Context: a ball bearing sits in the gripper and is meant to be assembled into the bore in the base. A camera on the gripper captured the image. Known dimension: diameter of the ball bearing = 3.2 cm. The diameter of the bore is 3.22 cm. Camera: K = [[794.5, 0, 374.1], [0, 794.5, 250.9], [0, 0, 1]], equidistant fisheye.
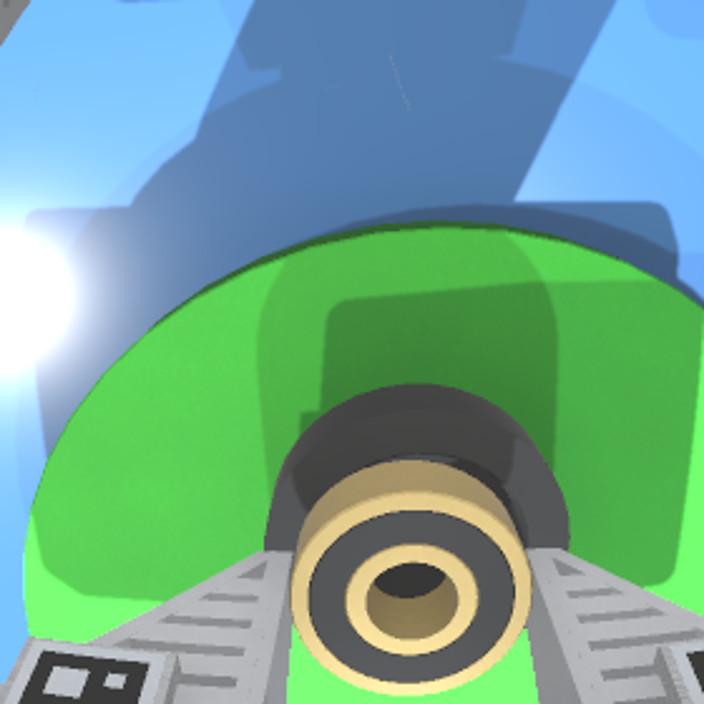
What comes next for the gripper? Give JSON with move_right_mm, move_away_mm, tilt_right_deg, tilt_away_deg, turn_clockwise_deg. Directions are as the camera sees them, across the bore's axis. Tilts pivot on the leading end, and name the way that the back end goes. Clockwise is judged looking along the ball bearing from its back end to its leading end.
{"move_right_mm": 1.9, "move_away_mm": 1.9, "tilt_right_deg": 1, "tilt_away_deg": 2, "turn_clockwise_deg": 0}
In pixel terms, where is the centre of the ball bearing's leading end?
(407, 562)
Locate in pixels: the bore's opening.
(419, 552)
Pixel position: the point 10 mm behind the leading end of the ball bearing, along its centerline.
(411, 597)
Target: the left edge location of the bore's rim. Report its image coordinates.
(313, 566)
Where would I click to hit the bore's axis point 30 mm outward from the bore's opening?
(439, 673)
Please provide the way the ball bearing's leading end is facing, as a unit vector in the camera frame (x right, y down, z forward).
[-0.01, -0.10, 1.00]
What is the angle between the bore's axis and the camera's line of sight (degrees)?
30
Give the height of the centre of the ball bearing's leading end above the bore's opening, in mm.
5.8
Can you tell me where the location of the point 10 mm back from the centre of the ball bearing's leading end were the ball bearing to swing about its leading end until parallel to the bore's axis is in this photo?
(412, 599)
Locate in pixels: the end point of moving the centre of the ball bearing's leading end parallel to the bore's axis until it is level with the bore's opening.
(405, 543)
